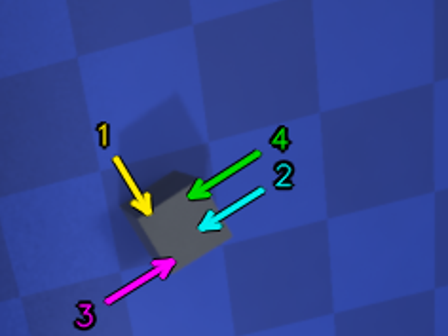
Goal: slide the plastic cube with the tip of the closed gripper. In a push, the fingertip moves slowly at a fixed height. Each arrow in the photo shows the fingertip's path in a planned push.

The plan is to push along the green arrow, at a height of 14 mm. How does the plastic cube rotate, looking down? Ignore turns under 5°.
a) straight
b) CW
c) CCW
c
